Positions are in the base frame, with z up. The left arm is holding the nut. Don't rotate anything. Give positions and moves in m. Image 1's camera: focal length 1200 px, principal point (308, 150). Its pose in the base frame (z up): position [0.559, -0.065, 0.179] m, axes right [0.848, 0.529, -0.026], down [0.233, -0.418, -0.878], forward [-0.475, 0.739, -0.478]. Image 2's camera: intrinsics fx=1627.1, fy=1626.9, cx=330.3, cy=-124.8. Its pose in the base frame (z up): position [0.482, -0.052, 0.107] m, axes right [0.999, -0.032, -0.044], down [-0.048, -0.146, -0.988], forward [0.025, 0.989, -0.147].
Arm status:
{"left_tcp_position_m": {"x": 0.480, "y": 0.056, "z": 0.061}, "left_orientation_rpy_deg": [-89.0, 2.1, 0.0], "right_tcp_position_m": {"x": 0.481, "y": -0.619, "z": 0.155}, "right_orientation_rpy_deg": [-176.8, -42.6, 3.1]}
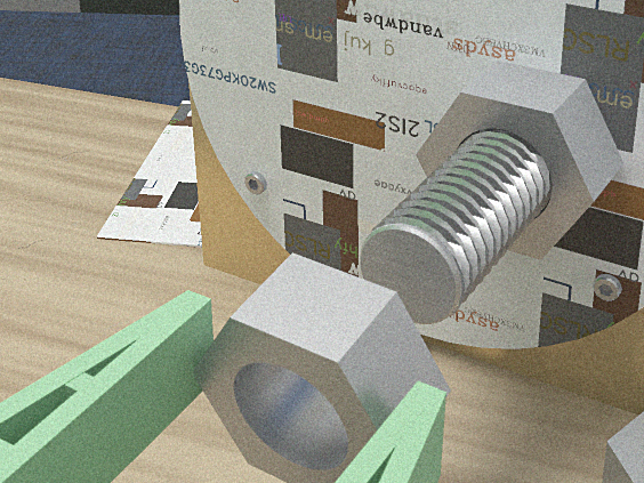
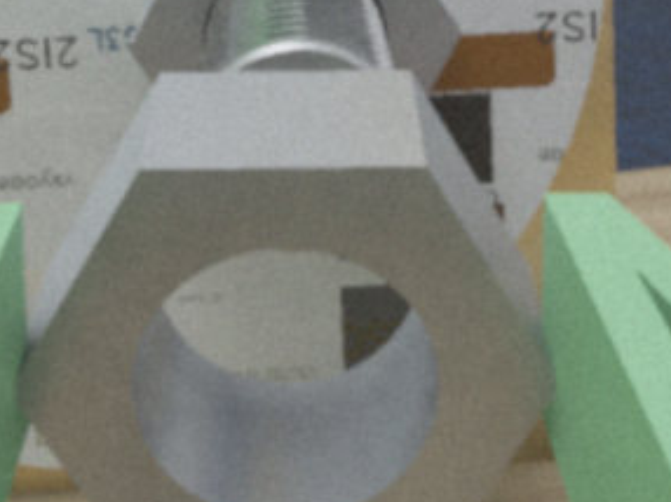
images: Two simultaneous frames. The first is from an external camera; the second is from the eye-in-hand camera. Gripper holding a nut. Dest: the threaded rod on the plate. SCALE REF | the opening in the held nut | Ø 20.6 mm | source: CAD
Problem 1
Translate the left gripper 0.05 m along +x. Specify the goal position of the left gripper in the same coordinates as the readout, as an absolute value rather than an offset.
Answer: {"x": 0.530, "y": 0.056, "z": 0.061}
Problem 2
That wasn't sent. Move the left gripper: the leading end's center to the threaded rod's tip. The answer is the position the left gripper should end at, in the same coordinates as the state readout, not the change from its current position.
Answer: {"x": 0.481, "y": 0.074, "z": 0.064}
